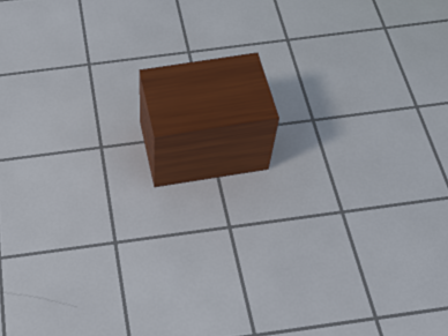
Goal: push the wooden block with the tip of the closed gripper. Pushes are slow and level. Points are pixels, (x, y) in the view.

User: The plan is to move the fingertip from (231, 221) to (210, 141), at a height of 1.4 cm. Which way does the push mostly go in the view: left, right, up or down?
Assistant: up

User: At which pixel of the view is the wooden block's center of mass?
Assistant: (205, 120)

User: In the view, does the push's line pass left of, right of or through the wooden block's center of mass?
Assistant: Through it

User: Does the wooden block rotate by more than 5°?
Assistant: No.
